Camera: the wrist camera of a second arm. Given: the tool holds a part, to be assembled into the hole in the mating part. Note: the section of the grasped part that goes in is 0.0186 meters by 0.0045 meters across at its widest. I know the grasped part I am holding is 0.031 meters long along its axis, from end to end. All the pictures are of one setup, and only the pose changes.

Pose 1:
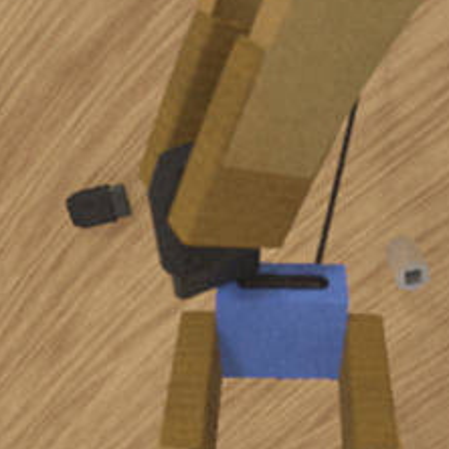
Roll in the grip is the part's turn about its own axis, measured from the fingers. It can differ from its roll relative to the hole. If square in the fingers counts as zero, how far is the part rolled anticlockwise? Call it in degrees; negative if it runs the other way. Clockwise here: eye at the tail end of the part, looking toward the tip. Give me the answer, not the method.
0
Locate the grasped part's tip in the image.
[217, 280]

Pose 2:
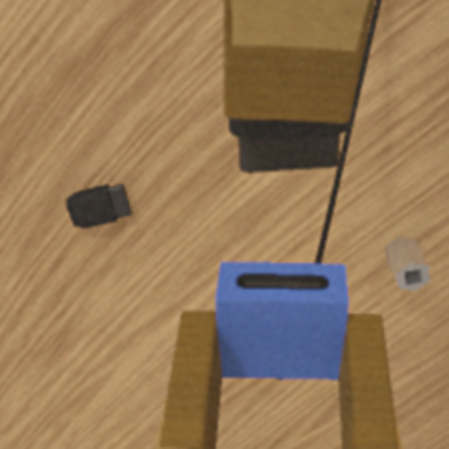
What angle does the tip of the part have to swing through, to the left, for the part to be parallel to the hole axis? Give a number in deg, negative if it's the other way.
1
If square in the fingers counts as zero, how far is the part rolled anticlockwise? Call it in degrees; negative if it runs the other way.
7
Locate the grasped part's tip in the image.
[289, 165]

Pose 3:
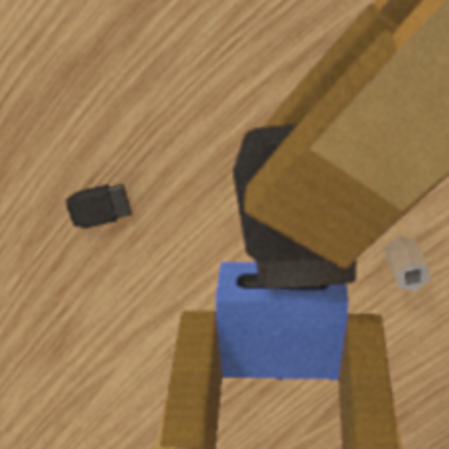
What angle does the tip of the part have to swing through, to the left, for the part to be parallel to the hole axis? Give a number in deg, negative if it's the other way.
6
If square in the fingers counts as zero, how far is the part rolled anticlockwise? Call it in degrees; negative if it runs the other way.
0
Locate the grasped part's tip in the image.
[307, 279]

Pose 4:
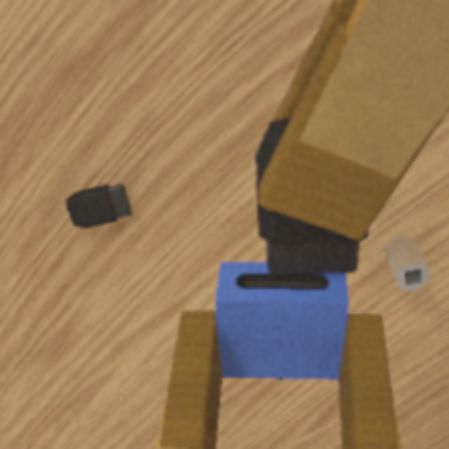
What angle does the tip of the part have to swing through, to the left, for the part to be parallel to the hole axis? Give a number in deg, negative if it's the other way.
2
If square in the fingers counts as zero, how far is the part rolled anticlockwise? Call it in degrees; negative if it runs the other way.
2
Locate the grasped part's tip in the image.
[312, 268]

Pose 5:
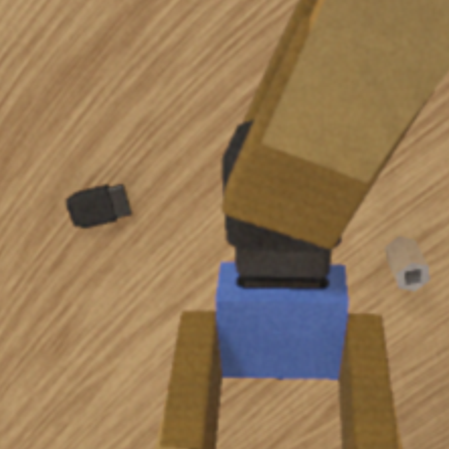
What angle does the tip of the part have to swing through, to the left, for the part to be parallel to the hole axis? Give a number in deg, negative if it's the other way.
0
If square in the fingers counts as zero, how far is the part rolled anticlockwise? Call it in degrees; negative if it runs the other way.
0
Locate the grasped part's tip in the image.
[282, 270]

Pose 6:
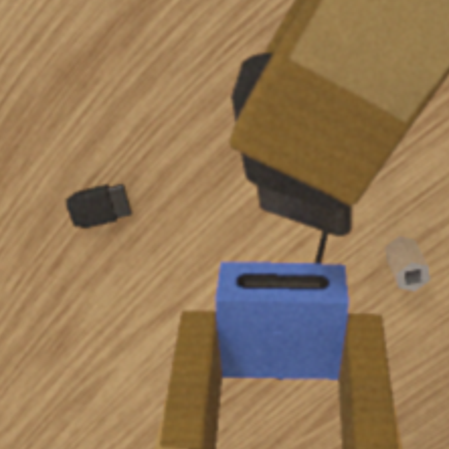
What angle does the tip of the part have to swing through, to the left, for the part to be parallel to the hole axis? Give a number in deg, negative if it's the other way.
6
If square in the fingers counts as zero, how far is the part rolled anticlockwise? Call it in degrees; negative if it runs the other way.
-32
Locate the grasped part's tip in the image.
[304, 216]

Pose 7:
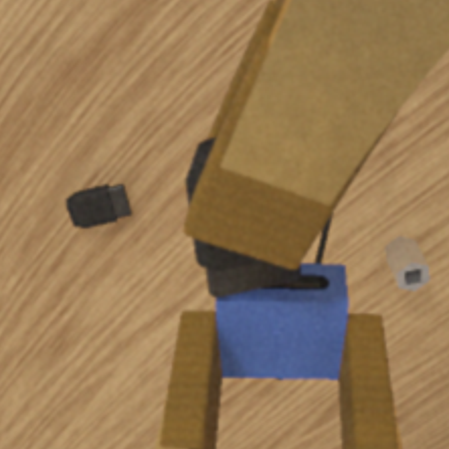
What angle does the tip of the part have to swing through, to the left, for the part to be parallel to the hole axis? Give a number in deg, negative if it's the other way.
1
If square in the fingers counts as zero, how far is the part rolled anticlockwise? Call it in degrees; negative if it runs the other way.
18
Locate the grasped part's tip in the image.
[254, 283]

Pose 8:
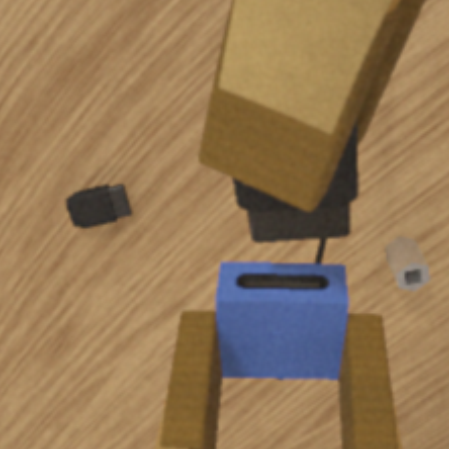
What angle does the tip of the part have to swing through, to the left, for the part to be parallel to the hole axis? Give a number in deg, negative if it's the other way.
7
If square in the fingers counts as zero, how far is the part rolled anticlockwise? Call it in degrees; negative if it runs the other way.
22
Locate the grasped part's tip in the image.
[300, 234]
